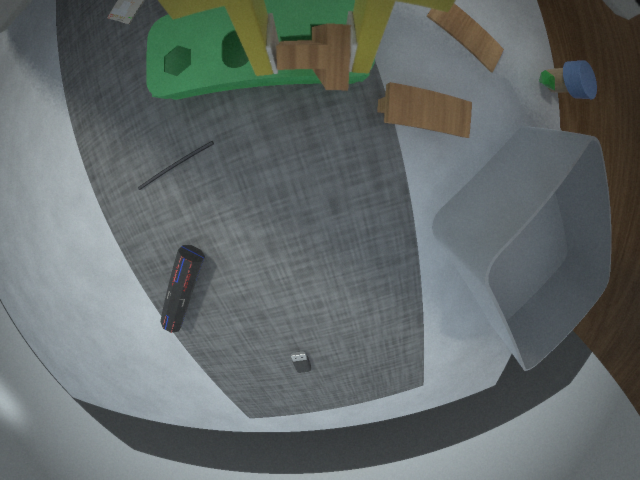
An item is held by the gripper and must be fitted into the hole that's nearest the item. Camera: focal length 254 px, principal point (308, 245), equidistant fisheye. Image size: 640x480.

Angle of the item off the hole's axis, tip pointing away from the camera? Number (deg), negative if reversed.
23

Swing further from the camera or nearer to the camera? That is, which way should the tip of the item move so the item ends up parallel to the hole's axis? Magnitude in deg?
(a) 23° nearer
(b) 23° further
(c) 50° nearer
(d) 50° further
a

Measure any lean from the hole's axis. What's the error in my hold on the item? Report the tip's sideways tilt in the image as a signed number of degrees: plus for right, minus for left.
-3°

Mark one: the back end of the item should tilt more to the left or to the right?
left

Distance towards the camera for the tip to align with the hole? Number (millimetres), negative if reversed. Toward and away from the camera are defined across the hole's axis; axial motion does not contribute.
-7

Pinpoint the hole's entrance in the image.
(303, 42)

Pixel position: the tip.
(303, 48)

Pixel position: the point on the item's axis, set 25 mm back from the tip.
(306, 50)

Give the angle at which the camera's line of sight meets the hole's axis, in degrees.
21

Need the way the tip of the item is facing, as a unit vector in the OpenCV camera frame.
[-0.07, -0.74, 0.67]

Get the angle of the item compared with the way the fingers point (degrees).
42

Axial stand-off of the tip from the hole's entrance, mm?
7 mm

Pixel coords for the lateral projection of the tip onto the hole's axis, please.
(303, 37)

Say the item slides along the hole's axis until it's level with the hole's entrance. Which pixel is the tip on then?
(303, 52)
